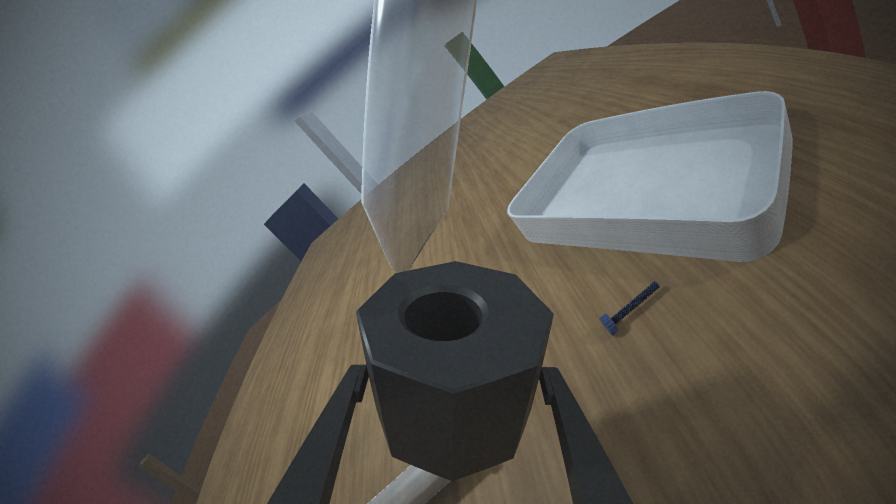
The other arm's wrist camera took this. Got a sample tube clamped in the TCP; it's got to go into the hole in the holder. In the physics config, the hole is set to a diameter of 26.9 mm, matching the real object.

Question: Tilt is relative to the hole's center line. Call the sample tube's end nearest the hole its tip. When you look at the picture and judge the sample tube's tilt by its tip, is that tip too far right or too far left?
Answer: The tip is too far left.
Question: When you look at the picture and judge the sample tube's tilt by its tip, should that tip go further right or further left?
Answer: The tip should go further right.
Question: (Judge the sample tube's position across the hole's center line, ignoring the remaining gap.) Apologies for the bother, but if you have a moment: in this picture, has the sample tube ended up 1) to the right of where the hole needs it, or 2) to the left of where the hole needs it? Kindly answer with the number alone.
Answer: 2
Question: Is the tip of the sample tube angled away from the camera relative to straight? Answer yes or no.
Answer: yes
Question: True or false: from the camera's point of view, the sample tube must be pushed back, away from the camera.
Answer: False
